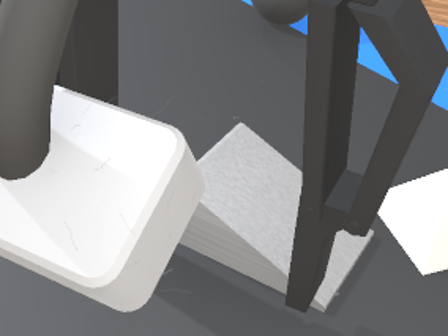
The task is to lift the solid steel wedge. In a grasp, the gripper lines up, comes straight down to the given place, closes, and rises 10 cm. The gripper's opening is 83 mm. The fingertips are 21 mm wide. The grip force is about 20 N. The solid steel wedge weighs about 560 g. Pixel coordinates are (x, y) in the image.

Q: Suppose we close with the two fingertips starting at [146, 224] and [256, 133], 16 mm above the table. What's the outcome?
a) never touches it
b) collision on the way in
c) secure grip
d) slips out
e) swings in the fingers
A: c
